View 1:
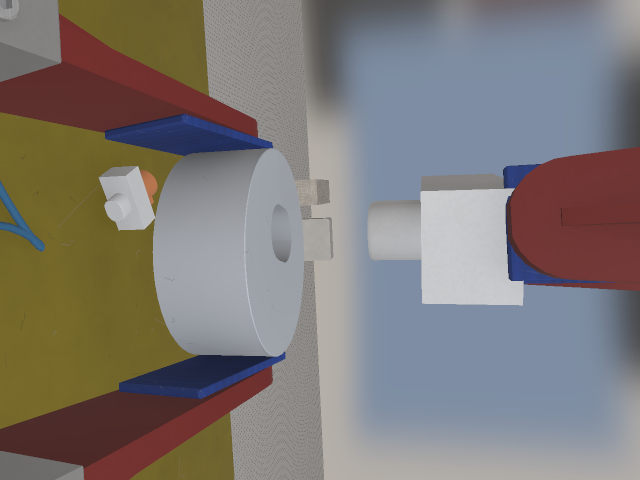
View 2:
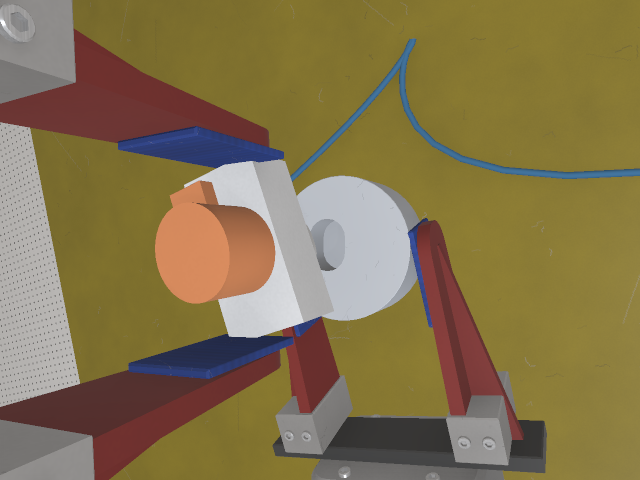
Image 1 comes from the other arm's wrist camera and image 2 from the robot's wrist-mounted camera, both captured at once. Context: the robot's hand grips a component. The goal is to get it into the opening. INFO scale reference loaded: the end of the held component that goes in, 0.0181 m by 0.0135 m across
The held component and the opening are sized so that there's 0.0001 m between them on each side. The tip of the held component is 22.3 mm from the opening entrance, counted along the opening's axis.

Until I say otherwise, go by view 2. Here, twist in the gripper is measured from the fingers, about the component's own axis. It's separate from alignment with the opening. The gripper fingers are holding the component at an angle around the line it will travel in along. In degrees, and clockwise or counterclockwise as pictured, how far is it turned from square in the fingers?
17 degrees, counterclockwise
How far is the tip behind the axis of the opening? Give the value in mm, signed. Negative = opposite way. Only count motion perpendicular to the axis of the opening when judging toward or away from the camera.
0.3
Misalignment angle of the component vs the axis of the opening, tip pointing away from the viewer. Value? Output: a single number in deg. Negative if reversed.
1
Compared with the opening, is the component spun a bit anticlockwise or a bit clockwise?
anticlockwise
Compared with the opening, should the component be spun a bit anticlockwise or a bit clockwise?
clockwise
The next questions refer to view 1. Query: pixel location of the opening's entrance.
(282, 233)
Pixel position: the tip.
(371, 230)
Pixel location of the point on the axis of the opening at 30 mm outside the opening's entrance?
(403, 230)
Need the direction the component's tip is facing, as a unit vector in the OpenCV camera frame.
[-0.98, 0.01, 0.21]
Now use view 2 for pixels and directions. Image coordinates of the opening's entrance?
(326, 244)
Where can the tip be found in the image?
(295, 246)
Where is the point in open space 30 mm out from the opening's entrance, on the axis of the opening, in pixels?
(284, 247)
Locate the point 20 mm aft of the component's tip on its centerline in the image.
(262, 248)
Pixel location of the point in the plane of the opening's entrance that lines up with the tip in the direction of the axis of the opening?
(326, 245)
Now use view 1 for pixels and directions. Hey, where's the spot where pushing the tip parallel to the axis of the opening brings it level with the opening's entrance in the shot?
(282, 232)
